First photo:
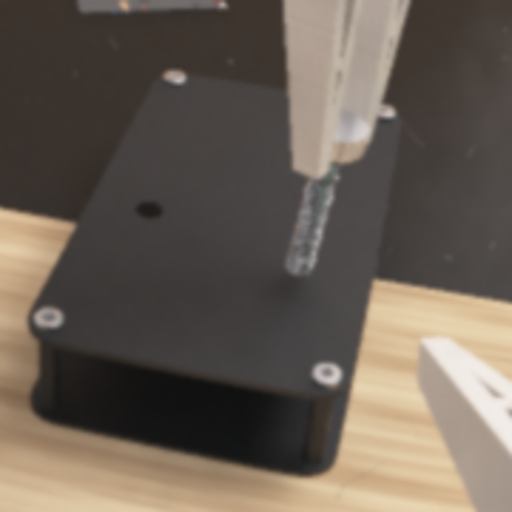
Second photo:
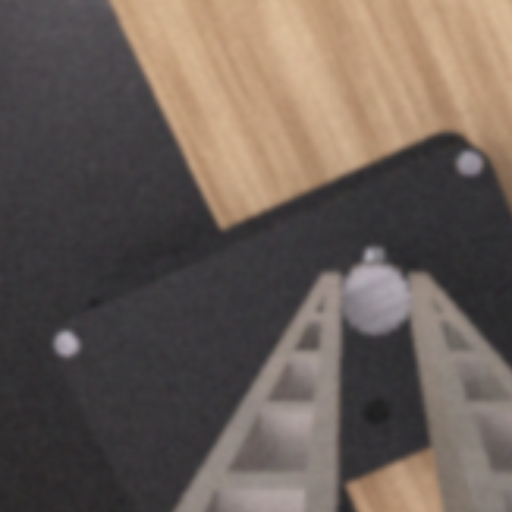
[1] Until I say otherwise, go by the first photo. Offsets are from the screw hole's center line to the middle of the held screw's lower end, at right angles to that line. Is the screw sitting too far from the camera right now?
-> No
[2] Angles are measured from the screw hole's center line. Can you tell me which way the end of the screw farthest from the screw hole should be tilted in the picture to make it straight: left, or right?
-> Left
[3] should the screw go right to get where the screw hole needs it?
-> no
